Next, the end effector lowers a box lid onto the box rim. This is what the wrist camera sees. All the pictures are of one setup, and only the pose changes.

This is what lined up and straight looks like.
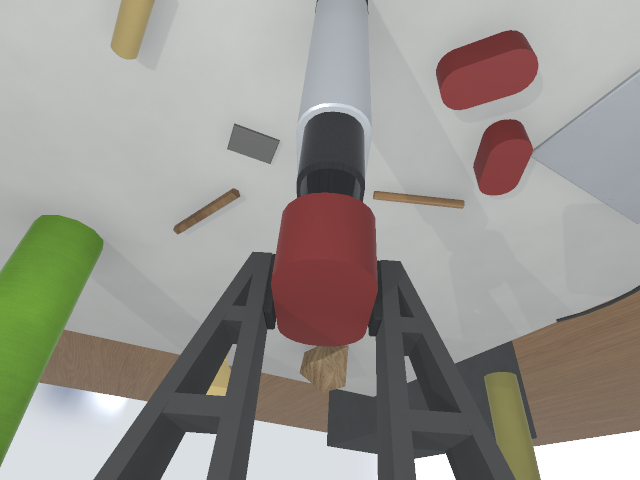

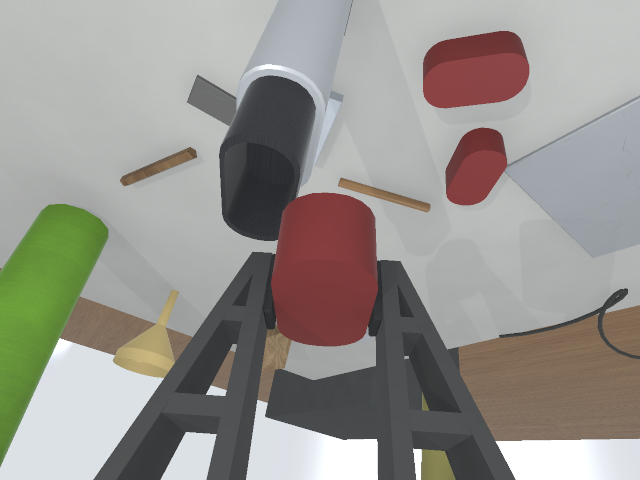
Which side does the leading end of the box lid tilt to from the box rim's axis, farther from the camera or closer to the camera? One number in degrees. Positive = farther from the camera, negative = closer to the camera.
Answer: +3
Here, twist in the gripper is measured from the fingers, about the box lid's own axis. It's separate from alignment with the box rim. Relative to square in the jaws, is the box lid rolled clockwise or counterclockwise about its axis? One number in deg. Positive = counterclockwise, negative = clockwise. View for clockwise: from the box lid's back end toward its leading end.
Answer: 0
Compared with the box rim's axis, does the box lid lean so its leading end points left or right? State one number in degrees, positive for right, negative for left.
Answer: -5
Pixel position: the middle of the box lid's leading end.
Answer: (326, 248)
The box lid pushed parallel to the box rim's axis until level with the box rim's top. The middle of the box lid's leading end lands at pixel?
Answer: (328, 240)

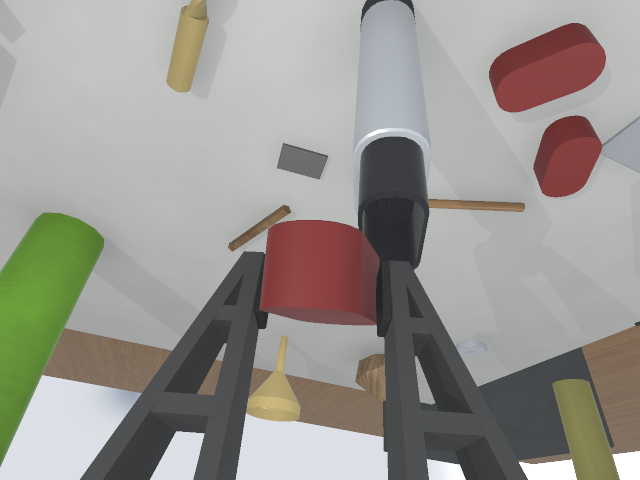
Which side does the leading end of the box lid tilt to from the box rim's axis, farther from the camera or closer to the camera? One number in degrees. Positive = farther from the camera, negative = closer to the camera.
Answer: -21
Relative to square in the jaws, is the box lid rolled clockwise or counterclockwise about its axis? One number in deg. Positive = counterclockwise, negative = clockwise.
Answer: +17
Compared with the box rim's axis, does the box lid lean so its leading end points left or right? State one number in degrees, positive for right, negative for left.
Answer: 0
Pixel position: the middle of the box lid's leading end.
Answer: (329, 246)
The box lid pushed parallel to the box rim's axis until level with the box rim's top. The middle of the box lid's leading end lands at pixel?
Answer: (331, 224)

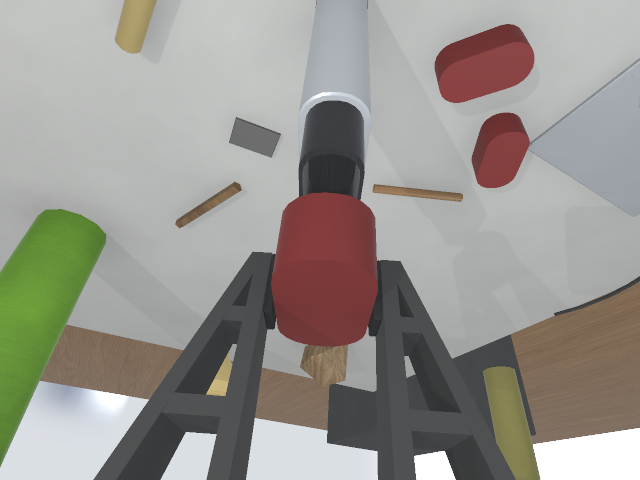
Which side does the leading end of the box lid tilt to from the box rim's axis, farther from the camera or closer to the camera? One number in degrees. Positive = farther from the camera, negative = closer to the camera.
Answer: 0
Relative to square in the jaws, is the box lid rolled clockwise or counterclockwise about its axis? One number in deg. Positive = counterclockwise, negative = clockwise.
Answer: 0
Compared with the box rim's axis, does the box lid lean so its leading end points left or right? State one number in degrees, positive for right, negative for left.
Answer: 0
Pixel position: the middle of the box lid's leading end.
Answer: (326, 248)
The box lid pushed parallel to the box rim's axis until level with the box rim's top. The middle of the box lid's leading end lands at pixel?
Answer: (329, 197)

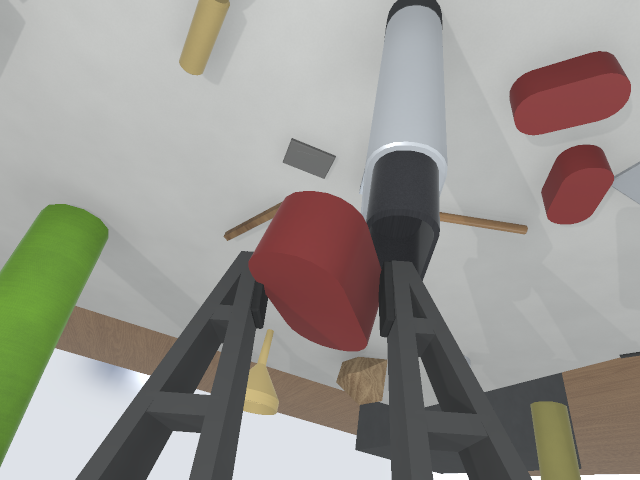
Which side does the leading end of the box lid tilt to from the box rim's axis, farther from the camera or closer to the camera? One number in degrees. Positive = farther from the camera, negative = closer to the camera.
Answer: 0
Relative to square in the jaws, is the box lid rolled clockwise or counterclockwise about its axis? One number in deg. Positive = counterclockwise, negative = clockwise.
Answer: +20
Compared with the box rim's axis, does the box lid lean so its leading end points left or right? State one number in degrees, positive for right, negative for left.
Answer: +10
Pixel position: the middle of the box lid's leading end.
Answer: (335, 249)
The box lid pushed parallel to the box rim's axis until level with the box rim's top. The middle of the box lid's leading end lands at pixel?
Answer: (337, 242)

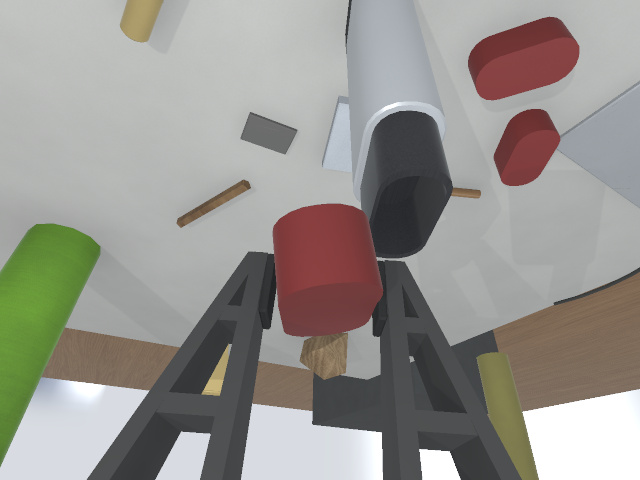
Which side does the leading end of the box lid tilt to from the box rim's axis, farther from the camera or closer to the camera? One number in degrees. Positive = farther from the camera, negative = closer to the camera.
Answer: -9
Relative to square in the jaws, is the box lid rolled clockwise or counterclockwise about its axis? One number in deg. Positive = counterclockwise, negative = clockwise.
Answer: -1
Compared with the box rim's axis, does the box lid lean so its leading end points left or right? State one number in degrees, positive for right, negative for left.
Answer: -7
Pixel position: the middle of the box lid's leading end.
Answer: (319, 247)
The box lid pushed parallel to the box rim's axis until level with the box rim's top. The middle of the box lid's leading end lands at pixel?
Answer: (319, 226)

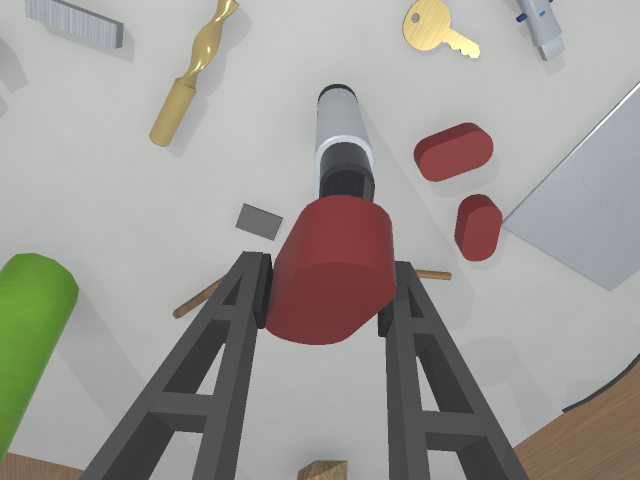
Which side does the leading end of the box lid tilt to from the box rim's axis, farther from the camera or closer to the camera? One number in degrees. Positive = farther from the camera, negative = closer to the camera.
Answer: -20
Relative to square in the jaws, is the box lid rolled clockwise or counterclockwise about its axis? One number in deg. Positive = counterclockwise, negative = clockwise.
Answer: -20
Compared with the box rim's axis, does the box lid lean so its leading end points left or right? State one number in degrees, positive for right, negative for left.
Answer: +4
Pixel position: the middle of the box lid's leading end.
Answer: (327, 249)
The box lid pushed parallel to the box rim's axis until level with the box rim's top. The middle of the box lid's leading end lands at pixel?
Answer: (327, 198)

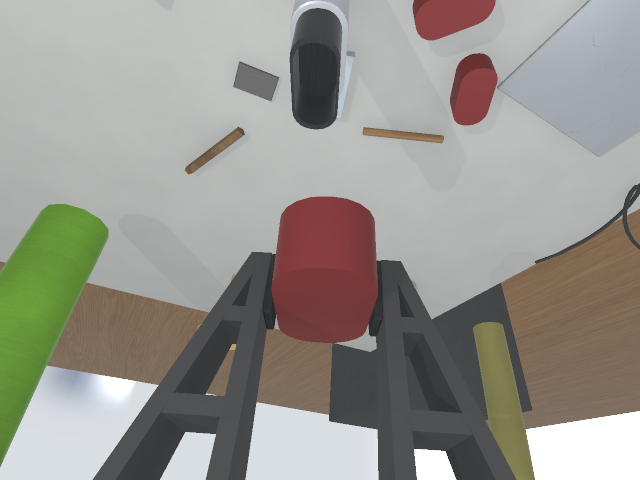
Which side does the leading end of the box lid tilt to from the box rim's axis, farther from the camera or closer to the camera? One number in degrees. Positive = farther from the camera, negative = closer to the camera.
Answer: -2
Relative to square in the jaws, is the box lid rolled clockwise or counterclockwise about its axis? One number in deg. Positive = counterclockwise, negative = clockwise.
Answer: 0
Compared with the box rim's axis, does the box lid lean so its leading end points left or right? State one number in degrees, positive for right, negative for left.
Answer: -1
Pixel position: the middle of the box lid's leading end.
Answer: (325, 248)
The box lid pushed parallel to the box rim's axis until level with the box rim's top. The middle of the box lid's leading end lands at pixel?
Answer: (336, 89)
